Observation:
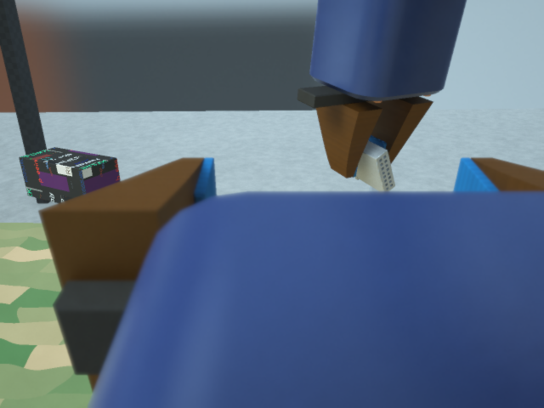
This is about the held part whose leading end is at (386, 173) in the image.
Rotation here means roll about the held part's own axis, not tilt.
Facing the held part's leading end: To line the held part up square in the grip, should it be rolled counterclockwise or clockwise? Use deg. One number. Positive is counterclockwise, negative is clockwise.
-28.2
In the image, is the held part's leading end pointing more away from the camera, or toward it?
toward
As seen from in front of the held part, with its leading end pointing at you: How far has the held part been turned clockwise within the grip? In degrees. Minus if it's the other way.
-28.2
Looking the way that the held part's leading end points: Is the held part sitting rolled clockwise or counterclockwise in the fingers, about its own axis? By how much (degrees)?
clockwise, 28.2 deg
